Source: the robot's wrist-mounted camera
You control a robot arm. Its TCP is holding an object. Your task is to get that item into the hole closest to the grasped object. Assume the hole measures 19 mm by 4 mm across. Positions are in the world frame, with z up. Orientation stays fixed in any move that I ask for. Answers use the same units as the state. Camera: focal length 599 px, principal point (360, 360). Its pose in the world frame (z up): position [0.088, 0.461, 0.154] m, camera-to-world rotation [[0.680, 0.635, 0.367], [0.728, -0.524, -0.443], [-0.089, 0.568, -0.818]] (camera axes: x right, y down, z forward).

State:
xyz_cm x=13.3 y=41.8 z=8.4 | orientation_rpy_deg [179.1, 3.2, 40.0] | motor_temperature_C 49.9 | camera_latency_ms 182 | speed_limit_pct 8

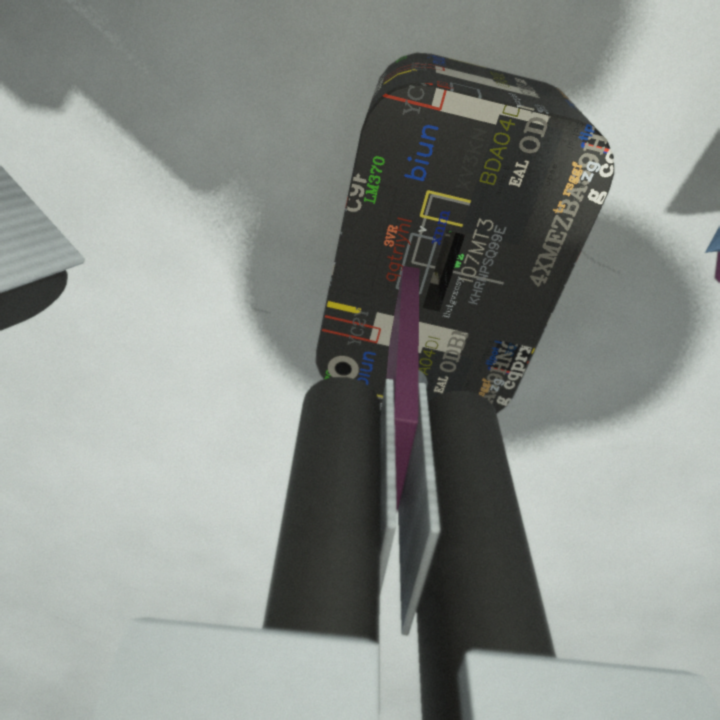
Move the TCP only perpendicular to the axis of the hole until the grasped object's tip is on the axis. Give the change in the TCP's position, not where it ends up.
x=0.2 y=0.9 z=0.0
